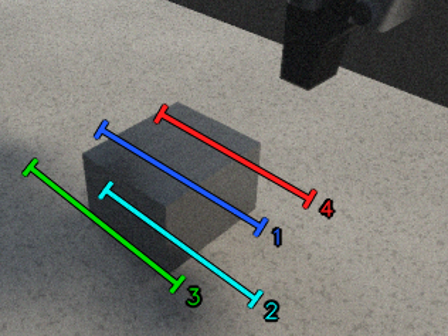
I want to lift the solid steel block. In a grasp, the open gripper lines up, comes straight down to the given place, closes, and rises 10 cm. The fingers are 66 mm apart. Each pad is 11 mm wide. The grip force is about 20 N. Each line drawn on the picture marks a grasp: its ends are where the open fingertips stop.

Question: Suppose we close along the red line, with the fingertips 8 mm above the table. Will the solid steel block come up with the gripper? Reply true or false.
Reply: false
